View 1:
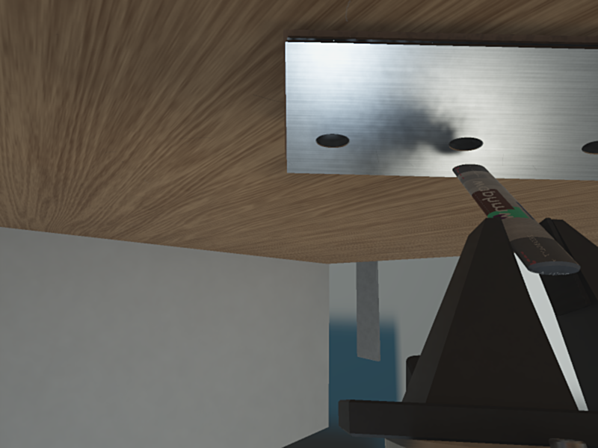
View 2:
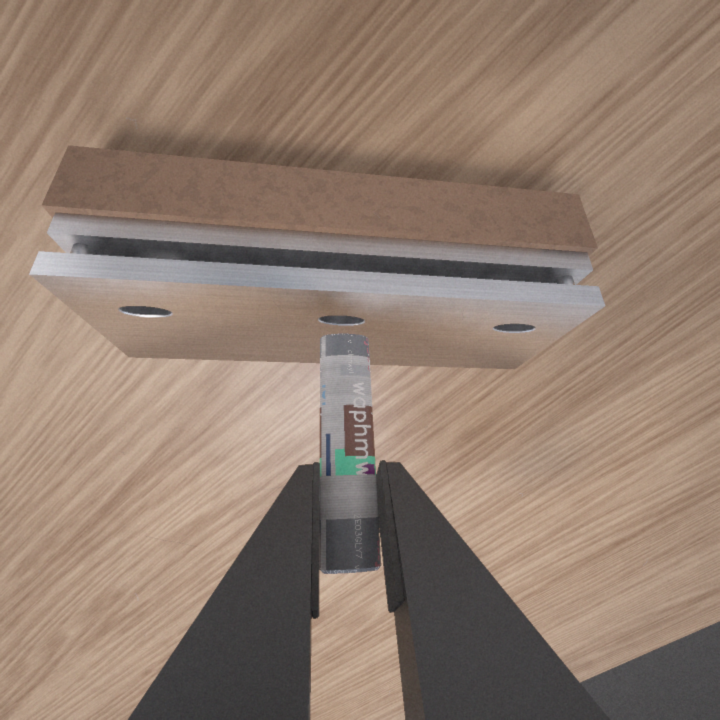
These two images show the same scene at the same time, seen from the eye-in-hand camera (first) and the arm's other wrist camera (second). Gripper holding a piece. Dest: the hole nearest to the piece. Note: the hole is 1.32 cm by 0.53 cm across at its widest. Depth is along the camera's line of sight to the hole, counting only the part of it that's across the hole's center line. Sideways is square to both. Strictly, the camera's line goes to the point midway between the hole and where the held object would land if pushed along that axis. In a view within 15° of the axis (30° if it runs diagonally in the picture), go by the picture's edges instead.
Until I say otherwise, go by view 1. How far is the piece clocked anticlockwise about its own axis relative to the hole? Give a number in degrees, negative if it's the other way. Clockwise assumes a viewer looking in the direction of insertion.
1

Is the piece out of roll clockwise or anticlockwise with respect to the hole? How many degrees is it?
1° anticlockwise

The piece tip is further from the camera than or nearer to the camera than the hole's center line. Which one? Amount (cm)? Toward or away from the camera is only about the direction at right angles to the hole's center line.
0.37 cm further

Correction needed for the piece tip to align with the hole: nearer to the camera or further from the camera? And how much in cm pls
0.37 cm nearer

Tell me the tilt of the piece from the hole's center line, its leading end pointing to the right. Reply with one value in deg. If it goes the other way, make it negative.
1

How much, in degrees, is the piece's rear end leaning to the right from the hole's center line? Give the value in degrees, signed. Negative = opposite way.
-1

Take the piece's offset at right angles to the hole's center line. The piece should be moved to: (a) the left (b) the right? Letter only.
b
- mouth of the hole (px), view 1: (465, 144)
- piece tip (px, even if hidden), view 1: (468, 168)
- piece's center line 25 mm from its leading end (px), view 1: (499, 204)
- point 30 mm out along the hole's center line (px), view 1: (505, 182)
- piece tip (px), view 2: (344, 336)
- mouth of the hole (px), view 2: (341, 320)
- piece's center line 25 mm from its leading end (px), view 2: (346, 431)
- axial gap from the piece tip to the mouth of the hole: 0.84 cm
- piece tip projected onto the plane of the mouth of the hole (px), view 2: (344, 309)
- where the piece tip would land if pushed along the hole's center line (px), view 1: (459, 159)

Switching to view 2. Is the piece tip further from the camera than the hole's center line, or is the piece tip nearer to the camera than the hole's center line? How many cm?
0.64 cm nearer

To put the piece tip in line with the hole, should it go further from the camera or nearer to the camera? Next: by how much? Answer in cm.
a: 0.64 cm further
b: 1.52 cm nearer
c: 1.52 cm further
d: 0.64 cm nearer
a
